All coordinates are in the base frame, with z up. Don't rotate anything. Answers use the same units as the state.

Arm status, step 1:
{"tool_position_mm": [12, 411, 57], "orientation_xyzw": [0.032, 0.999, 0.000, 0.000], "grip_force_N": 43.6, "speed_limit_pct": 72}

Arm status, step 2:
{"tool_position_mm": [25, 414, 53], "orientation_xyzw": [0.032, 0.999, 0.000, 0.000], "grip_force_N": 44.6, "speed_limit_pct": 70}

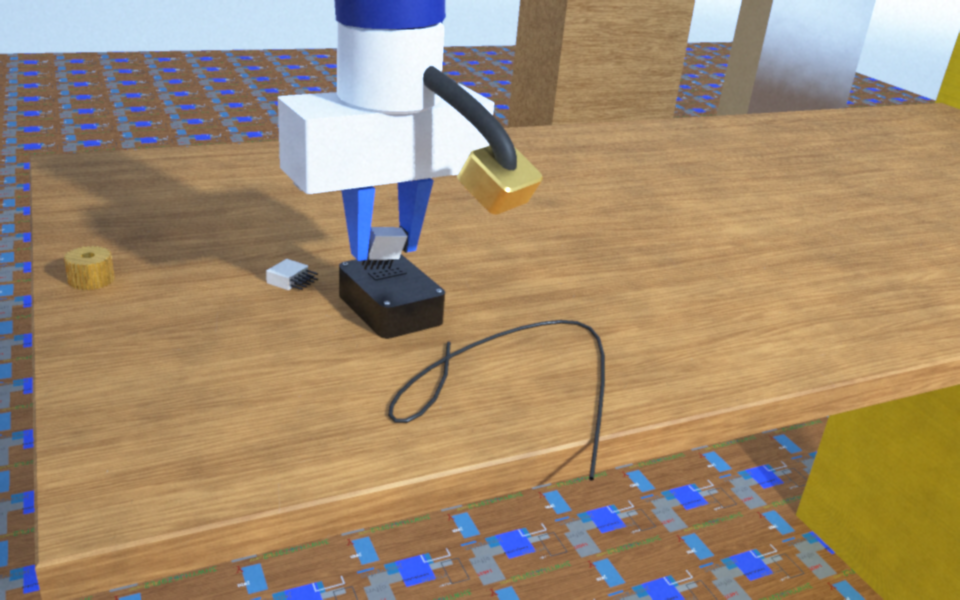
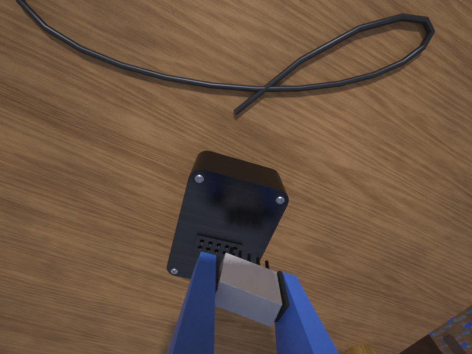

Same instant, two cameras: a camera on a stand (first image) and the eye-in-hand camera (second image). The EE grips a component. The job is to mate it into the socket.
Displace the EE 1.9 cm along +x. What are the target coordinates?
[44, 414, 53]
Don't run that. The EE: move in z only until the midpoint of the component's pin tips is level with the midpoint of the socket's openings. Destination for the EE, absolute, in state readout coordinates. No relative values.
[25, 414, 41]
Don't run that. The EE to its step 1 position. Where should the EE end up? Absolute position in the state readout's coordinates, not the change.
[12, 411, 57]
